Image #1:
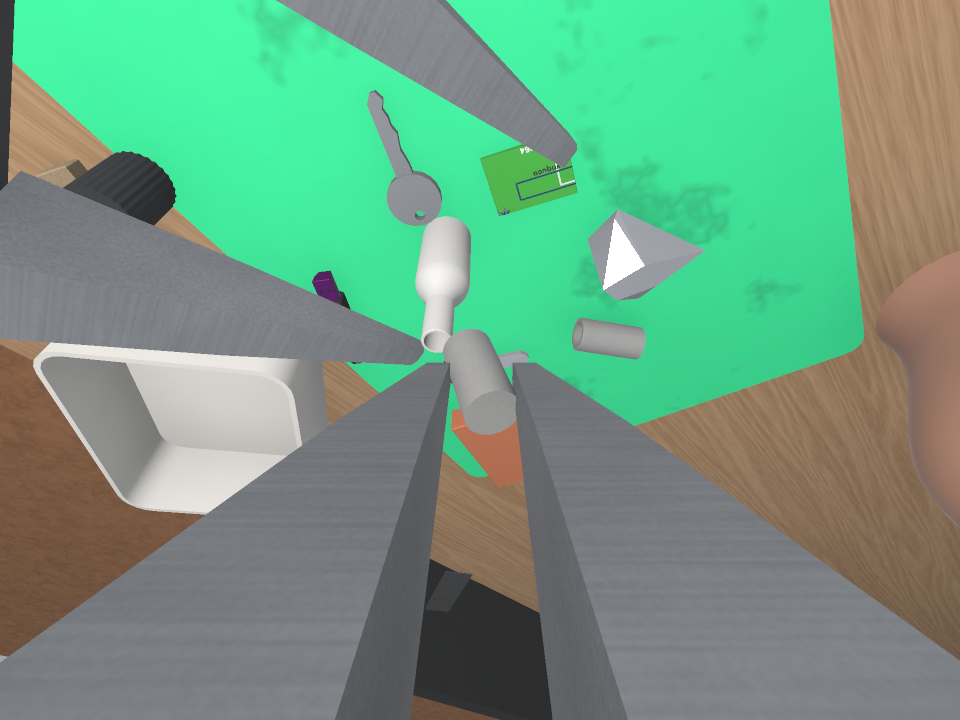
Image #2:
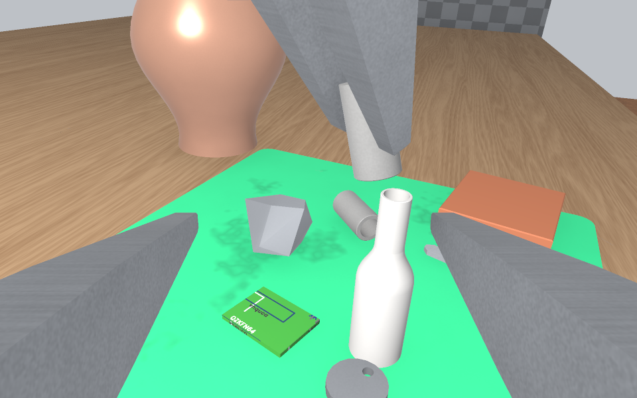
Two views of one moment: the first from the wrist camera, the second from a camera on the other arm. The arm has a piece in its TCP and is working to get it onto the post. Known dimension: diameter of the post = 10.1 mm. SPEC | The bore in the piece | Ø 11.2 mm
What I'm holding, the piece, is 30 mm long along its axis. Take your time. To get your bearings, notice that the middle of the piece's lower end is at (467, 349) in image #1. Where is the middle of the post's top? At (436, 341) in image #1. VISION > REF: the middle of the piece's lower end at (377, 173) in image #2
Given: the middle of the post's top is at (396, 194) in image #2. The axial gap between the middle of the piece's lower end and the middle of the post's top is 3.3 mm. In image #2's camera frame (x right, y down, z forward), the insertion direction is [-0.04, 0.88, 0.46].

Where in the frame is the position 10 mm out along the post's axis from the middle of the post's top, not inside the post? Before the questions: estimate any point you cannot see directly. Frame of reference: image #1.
(434, 363)
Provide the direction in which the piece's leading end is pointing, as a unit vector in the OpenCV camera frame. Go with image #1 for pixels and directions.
[-0.25, -0.57, 0.78]
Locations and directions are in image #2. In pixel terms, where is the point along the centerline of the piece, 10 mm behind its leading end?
(373, 144)
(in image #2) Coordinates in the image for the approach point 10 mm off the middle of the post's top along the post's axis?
(400, 165)
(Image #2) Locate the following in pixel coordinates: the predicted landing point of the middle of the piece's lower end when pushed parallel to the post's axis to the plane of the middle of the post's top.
(376, 182)
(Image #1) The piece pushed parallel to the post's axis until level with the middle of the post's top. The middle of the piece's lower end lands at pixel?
(467, 342)
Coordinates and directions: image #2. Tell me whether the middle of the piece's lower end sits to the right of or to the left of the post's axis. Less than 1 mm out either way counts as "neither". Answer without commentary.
left
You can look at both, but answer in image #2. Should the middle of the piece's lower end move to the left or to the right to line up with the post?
right
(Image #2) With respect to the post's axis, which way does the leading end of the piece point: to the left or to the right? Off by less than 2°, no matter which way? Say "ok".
right
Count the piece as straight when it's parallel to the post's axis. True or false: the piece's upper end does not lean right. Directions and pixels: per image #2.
true
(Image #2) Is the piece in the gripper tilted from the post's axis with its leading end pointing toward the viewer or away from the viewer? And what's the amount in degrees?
toward, 6°
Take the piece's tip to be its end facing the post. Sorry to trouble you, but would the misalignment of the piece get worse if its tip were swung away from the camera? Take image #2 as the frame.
No
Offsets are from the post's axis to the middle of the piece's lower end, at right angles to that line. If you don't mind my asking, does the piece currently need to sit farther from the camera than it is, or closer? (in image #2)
closer
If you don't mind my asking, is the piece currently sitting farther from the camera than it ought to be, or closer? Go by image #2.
farther
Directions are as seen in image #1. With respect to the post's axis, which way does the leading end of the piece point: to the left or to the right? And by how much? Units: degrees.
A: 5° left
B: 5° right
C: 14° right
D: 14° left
D
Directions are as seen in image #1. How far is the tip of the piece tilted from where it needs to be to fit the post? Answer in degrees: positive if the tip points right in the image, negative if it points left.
-14°
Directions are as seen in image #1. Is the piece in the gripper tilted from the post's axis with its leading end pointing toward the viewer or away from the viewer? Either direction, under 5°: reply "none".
away
